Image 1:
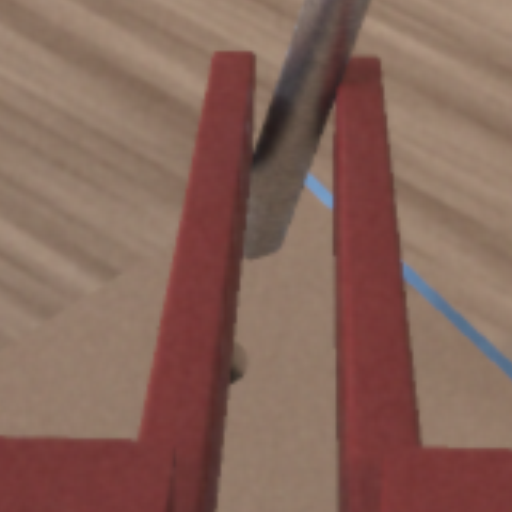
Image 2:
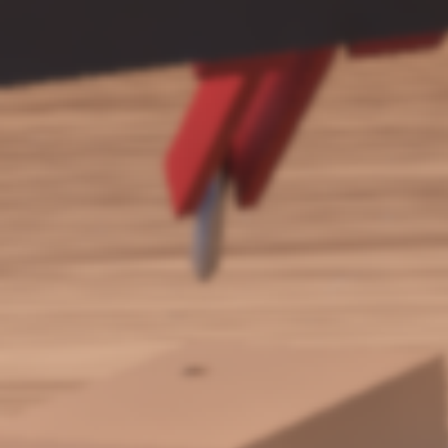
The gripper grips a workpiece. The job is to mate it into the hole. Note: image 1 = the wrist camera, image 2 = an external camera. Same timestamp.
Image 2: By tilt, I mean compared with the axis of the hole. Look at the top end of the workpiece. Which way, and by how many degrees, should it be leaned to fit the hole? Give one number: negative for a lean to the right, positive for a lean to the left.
+11°
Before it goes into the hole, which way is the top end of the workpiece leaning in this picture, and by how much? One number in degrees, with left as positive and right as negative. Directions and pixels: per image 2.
-11°
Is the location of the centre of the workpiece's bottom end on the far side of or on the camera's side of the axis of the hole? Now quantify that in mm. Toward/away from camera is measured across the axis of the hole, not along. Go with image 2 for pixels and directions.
far side, 1.8 mm
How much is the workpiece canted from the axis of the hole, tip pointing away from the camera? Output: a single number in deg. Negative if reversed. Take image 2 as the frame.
-2
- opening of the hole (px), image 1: [219, 361]
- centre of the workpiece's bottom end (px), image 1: [249, 253]
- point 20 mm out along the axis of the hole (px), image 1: [220, 213]
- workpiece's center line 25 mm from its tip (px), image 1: [319, 50]
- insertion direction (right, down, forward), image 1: [-0.07, 0.76, 0.65]
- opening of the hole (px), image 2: [198, 371]
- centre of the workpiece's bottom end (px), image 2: [203, 282]
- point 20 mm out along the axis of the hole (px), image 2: [186, 243]
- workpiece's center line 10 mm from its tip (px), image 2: [209, 218]
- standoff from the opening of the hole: 13.4 mm
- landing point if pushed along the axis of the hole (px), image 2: [211, 367]
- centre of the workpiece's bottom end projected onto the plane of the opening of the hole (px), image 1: [247, 350]
